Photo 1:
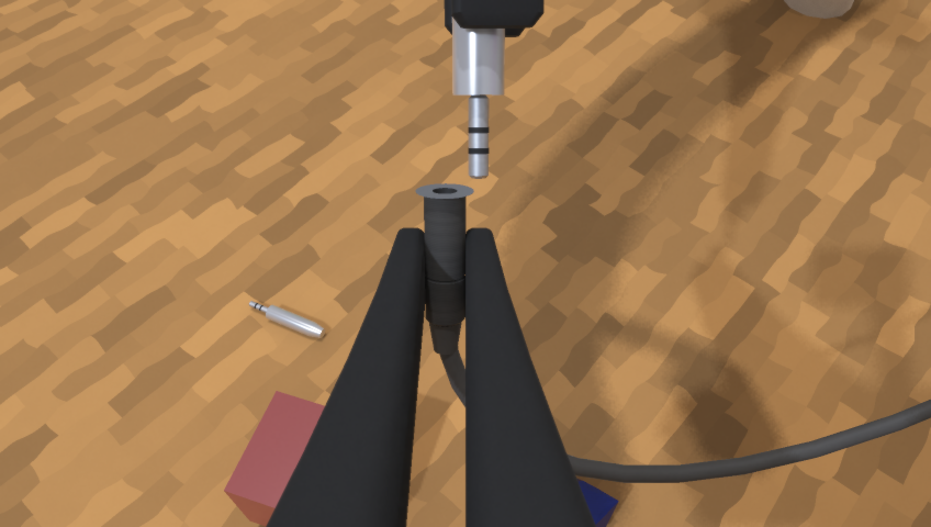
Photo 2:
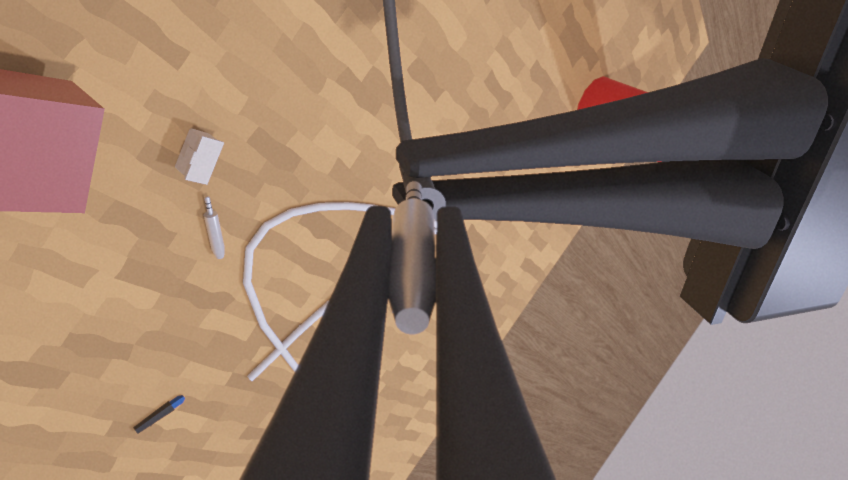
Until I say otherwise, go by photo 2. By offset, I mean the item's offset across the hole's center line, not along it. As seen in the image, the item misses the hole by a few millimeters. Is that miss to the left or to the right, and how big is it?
To the left, 1 mm
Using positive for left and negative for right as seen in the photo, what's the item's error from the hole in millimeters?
+1 mm
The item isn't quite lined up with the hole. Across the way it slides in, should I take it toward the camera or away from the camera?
away
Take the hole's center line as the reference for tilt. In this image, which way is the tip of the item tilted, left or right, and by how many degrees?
Right, 8 degrees
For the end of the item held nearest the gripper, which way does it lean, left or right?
left
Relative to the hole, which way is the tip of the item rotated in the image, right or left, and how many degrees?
Right, 8 degrees
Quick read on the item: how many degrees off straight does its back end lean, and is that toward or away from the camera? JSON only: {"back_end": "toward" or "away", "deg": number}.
{"back_end": "toward", "deg": 2}
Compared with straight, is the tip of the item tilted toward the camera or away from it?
The tip is tilted 2° away from the camera.
